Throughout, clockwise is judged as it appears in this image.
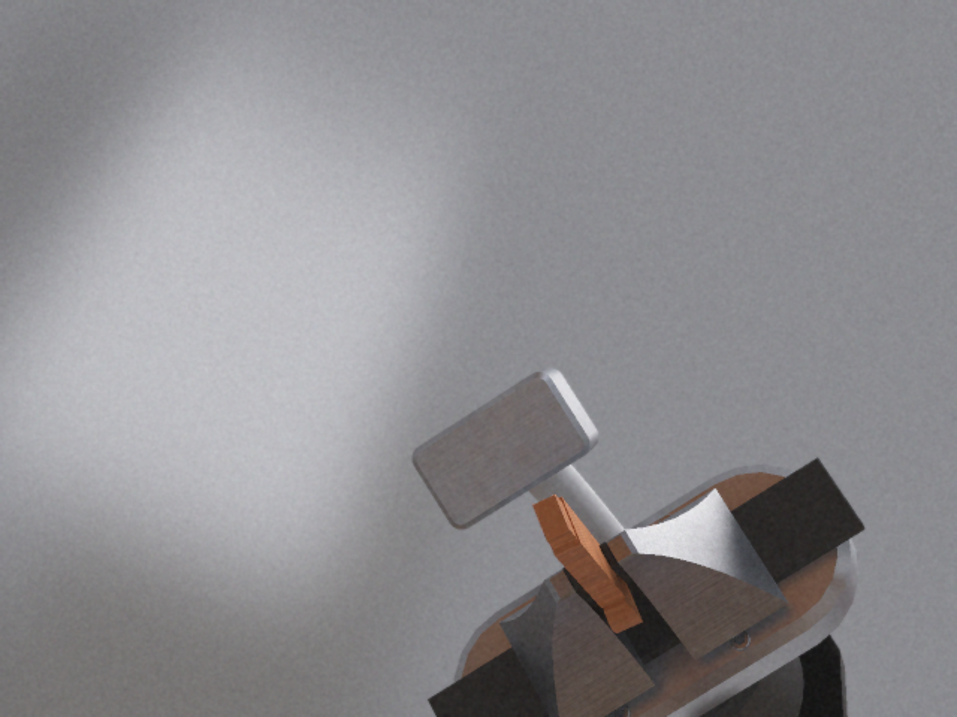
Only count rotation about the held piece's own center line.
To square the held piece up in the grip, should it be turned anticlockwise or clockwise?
Anticlockwise

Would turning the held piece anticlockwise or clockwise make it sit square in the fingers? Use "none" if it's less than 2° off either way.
Anticlockwise
